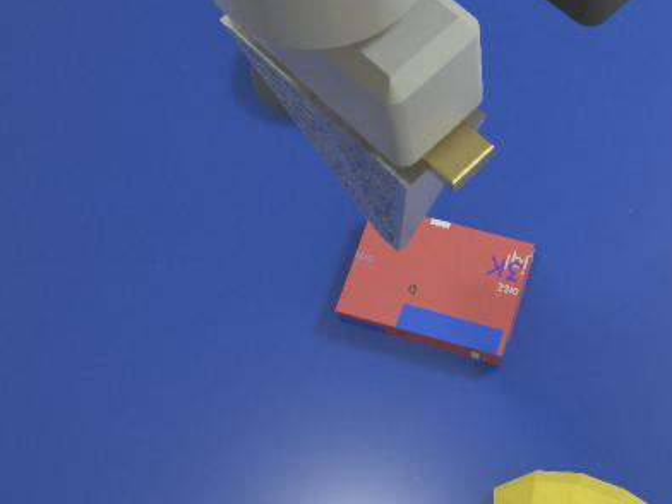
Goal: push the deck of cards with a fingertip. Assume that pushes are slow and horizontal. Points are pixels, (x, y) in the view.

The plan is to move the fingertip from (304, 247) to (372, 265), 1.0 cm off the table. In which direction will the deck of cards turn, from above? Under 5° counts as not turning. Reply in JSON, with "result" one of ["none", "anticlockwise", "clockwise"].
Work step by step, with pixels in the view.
In the view, it goes mostly right.
The center of mass is at (436, 283).
The push's line passes through the center of mass.
Pushing right, through the center of mass, slides it with almost no turn.
Answer: {"result": "none"}
